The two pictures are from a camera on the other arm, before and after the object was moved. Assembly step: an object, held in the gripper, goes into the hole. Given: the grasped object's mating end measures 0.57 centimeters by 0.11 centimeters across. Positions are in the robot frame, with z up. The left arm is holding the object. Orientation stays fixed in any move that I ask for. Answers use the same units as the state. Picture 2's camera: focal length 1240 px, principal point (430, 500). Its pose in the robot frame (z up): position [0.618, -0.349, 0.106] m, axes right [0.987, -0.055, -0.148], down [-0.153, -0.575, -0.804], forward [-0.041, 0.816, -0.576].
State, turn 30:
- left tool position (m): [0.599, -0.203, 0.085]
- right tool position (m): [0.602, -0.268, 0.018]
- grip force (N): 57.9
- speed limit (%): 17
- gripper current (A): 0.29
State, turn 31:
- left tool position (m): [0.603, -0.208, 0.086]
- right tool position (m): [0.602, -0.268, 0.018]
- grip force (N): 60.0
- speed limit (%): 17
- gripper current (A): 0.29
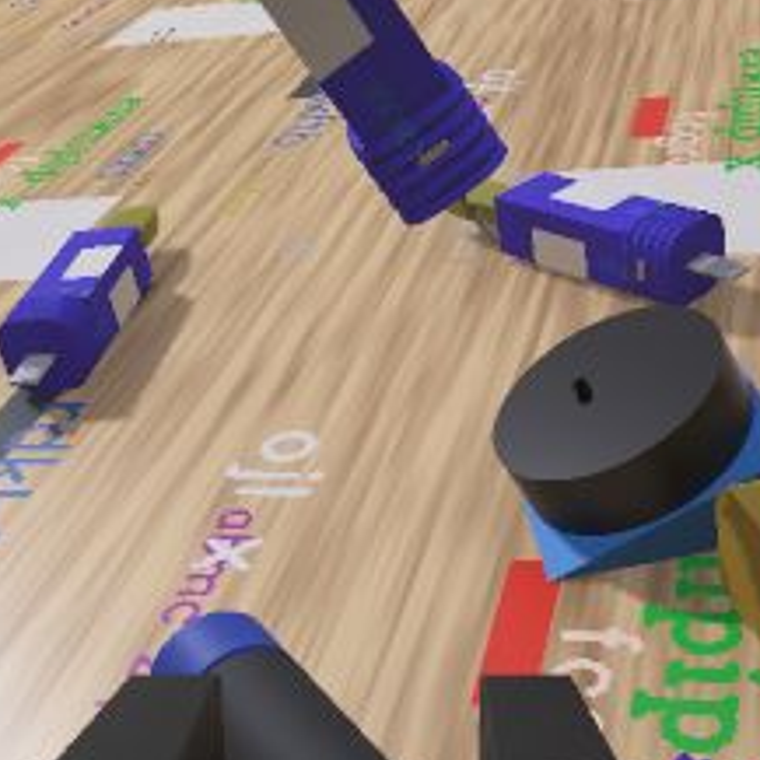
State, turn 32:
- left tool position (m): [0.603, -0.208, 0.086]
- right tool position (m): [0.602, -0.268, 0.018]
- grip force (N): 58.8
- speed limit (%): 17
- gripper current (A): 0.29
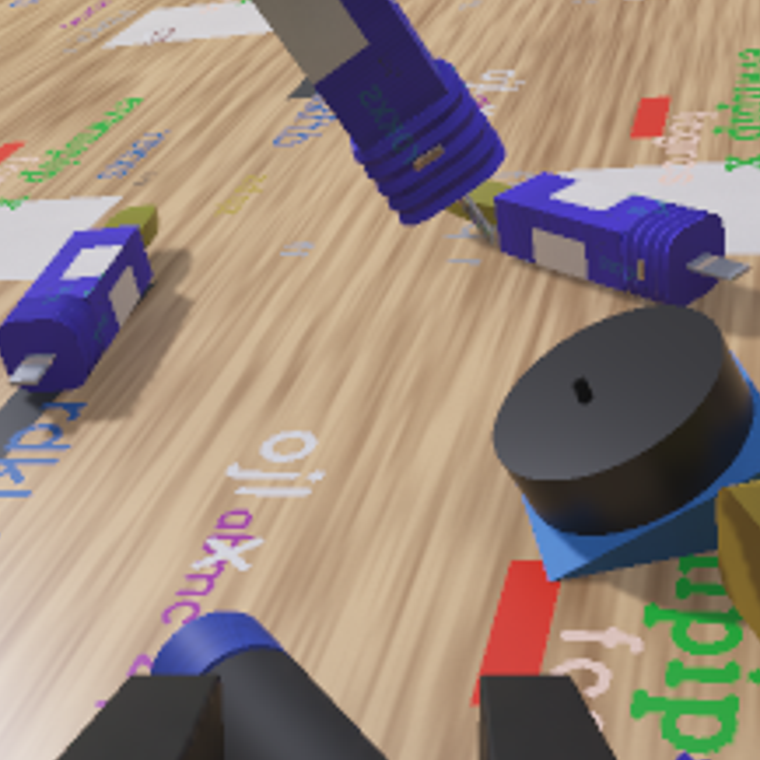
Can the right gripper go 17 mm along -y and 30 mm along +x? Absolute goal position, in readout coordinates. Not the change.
[0.632, -0.285, 0.018]
